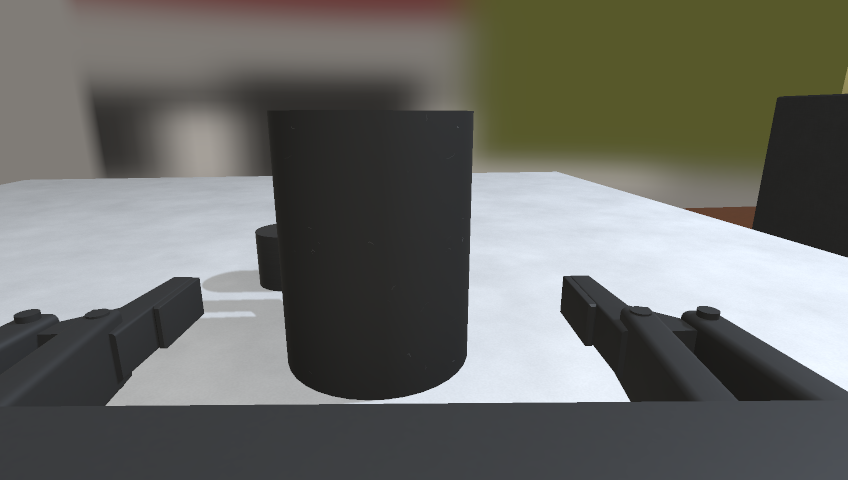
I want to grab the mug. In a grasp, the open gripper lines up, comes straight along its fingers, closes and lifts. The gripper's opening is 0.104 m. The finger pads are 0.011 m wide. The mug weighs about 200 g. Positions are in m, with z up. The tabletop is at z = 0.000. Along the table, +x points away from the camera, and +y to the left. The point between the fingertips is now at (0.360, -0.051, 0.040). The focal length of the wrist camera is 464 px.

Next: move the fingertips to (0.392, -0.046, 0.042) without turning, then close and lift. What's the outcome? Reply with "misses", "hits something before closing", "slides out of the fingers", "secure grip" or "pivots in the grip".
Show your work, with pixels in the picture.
Open fingertips: (230, 255) and (522, 254)
Their height above the table: 0.042 m
Way in: clear.
The fingers overlap it by 0.025 m from their tips.
Width at the pads: 0.065 m
Once gripped, the pads press on it about 20° from head-on.
Weight: about 200 g
Center of mass: (367, 248)
The pads can hold that.
Answer: secure grip
